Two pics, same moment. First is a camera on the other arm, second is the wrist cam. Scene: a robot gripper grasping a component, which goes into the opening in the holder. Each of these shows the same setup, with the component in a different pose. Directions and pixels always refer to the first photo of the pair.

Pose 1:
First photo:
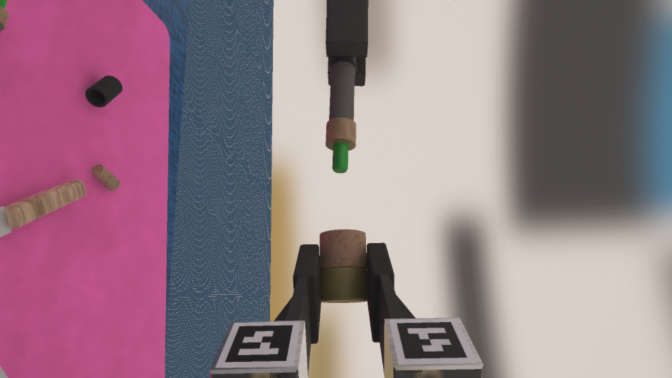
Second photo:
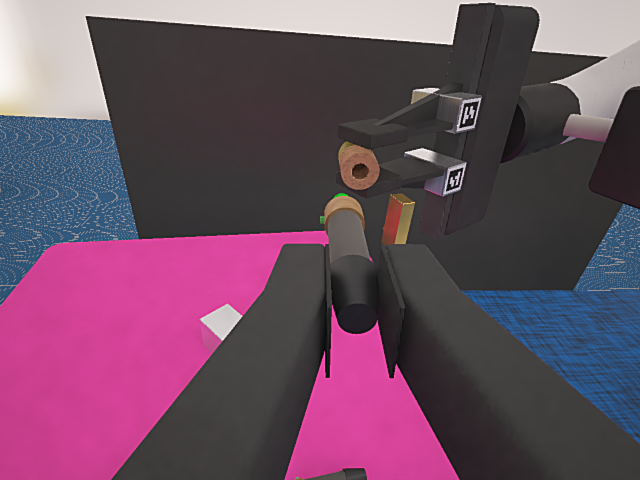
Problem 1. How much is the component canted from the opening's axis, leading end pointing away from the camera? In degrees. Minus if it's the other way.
-1

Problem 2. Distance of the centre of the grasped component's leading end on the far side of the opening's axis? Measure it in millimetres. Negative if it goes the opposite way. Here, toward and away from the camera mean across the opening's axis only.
10.3

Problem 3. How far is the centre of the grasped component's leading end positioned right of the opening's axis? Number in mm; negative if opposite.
-0.4
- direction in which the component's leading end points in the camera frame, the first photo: [-0.03, 0.94, -0.34]

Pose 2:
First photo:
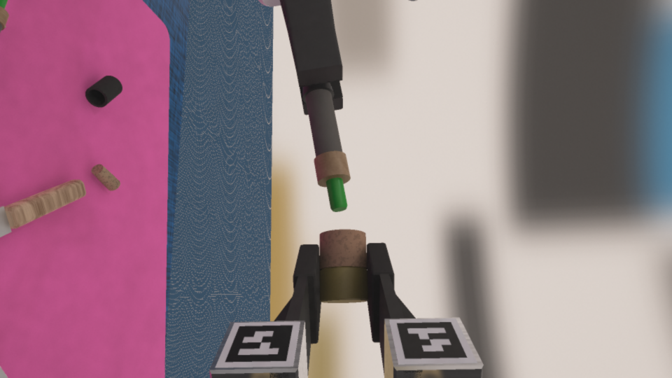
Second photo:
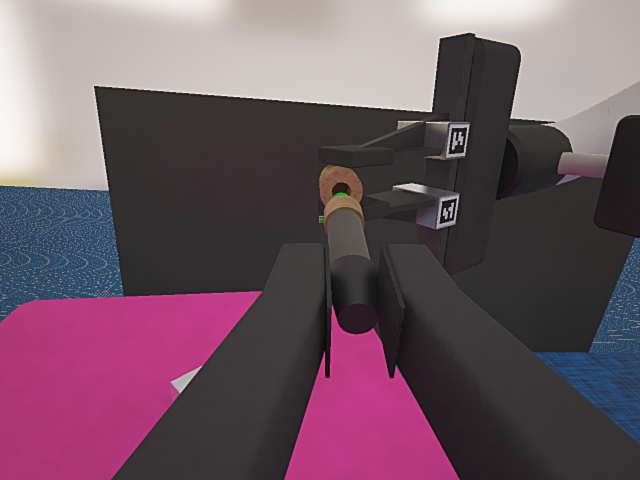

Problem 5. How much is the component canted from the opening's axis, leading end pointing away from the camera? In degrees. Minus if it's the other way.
-1

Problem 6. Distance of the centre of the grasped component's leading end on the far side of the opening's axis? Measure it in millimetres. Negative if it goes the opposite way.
0.8

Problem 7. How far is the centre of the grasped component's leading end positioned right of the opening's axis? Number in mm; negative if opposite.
-0.9
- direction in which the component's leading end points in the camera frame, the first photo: [0.17, 0.93, -0.33]

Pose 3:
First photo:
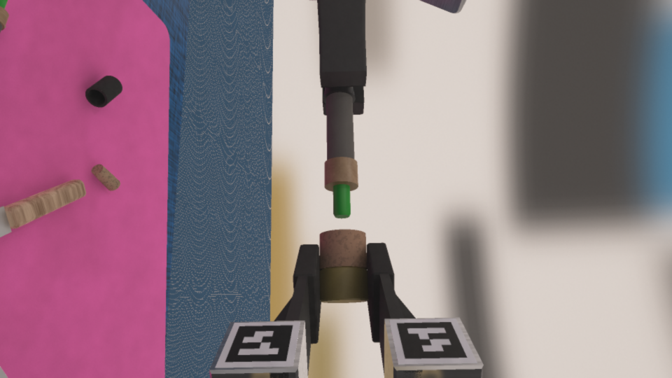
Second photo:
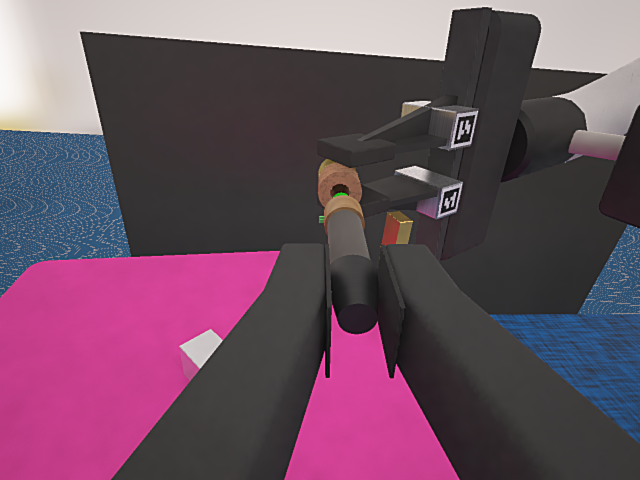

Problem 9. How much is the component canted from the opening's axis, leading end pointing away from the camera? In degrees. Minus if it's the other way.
0

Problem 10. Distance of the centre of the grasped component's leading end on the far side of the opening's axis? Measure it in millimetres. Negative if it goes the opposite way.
0.0

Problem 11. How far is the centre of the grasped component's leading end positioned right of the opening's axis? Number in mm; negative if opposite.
0.0
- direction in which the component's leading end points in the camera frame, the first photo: [0.02, 0.95, -0.33]

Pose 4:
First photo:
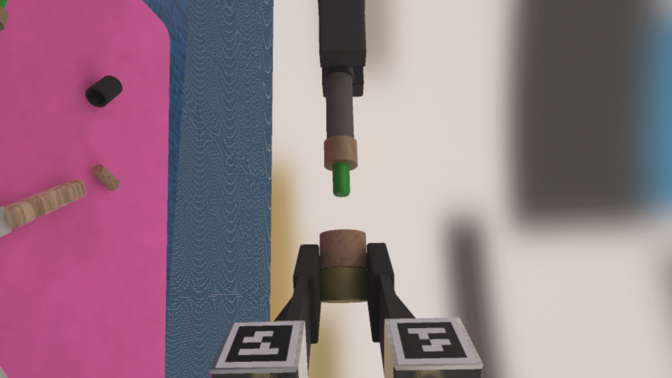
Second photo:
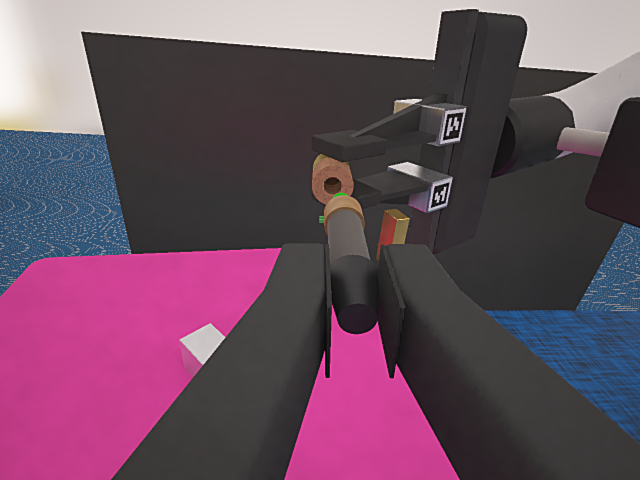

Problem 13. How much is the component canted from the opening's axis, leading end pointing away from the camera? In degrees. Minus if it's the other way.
0

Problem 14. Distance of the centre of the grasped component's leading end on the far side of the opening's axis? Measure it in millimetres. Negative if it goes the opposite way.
-2.6
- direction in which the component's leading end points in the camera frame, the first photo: [0.02, 0.95, -0.33]
